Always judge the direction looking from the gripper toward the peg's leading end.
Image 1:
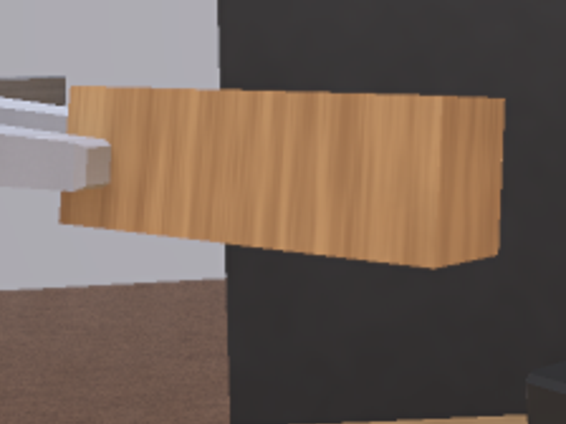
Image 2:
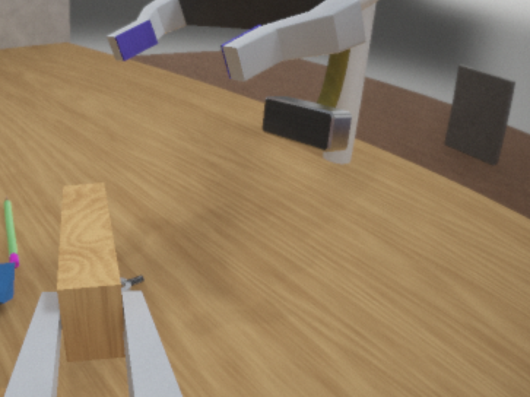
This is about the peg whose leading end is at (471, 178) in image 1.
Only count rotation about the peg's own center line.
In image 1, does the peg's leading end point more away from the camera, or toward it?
Toward

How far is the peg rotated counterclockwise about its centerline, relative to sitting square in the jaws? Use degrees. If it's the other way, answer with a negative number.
4.2
